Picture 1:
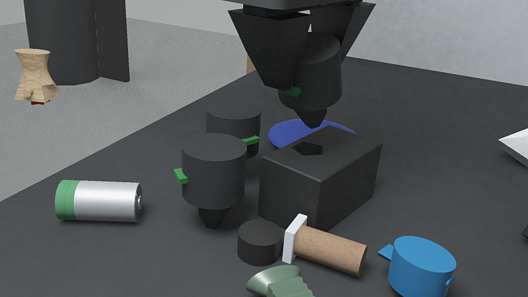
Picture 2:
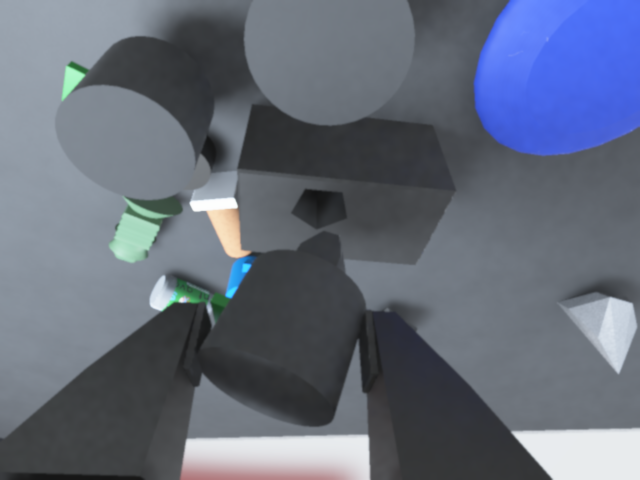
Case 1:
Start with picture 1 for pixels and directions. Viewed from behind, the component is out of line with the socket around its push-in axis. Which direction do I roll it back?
Clockwise

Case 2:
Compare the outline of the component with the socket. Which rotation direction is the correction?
Clockwise

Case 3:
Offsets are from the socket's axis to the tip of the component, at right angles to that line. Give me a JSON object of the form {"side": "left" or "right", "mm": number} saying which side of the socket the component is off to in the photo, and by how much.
{"side": "right", "mm": 1}

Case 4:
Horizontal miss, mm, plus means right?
1 mm

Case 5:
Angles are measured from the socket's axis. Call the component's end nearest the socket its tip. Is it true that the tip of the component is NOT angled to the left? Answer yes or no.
yes

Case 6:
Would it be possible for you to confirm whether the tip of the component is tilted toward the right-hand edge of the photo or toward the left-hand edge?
It is tilted toward the right-hand edge.

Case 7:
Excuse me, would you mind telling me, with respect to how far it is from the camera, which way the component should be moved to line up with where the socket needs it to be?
Nearer the camera

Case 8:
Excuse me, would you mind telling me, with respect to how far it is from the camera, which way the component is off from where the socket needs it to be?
Too far from the camera

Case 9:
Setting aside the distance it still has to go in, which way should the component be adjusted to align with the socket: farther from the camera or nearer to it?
Nearer

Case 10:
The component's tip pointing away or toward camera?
away

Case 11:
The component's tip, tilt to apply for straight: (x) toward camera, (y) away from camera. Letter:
x
